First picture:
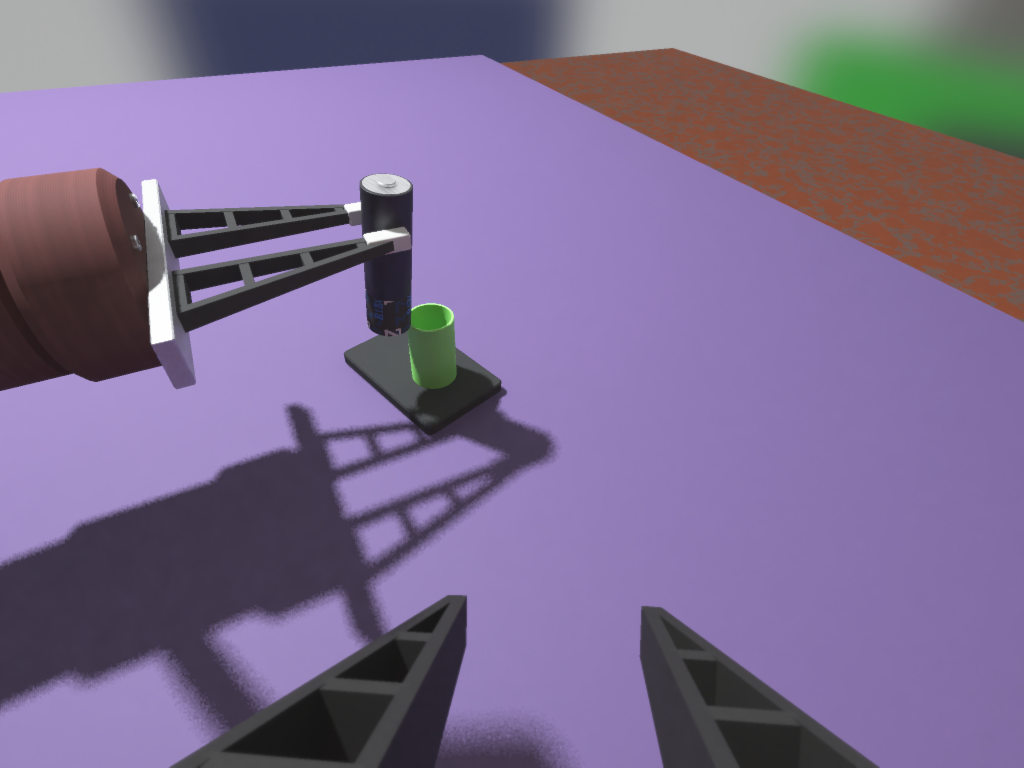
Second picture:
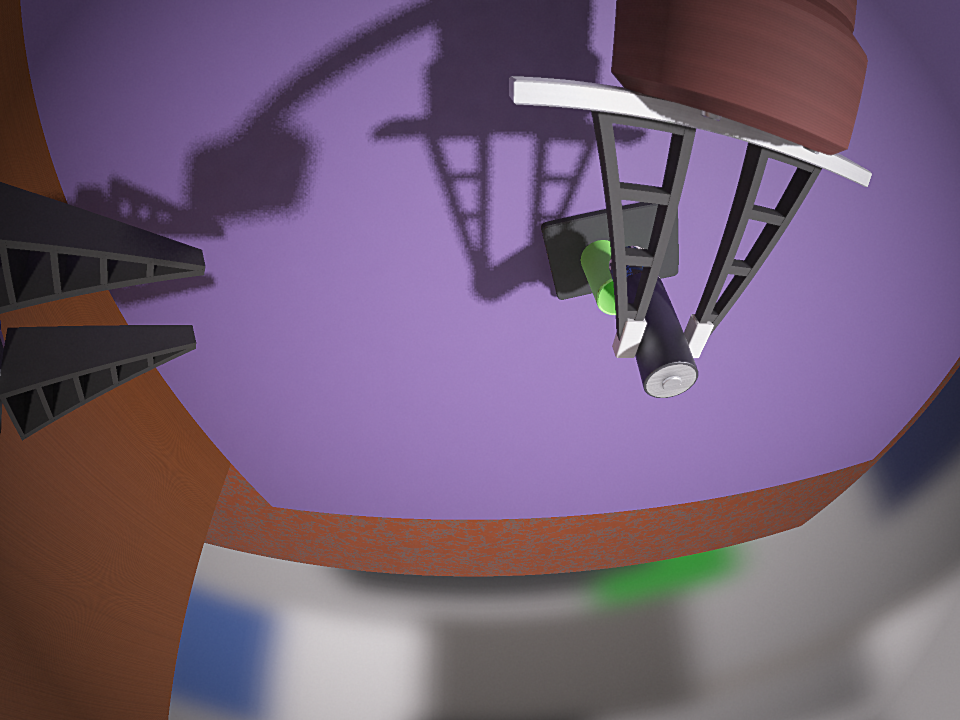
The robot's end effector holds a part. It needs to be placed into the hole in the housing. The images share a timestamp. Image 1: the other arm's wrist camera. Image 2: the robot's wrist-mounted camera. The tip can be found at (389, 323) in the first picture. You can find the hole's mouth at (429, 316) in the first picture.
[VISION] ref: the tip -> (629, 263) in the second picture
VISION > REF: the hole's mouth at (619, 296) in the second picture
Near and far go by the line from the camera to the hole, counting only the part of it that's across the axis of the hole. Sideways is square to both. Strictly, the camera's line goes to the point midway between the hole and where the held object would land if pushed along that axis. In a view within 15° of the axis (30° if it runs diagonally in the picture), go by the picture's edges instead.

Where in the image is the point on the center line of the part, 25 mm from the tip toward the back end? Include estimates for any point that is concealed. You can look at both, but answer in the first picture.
(388, 279)

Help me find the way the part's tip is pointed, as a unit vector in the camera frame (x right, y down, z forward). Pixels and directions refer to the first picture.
[-0.14, 0.72, 0.68]

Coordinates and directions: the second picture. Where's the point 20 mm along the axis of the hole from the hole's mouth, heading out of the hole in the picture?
(630, 321)

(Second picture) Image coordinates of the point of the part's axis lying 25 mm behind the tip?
(643, 297)

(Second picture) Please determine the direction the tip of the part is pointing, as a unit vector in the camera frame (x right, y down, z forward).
[0.05, -0.76, 0.65]

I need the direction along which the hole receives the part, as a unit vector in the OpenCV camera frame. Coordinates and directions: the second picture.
[0.00, -0.70, 0.71]

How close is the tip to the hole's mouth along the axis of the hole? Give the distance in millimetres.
2 mm

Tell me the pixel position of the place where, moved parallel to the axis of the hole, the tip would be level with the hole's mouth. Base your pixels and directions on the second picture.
(628, 261)

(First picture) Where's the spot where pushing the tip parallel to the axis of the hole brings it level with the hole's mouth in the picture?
(389, 326)

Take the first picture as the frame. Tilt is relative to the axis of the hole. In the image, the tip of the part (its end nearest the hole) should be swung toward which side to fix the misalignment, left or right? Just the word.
right

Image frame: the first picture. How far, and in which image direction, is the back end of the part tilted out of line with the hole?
6° to the right

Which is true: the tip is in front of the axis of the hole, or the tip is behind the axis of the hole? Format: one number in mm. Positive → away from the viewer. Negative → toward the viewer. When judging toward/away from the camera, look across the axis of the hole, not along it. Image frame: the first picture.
-5

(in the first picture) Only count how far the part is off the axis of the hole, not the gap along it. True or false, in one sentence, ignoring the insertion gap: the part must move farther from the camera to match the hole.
True, it must move farther from the camera.

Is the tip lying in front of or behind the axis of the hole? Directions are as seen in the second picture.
in front

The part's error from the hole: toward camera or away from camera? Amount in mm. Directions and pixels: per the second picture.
Toward camera, 17 mm.
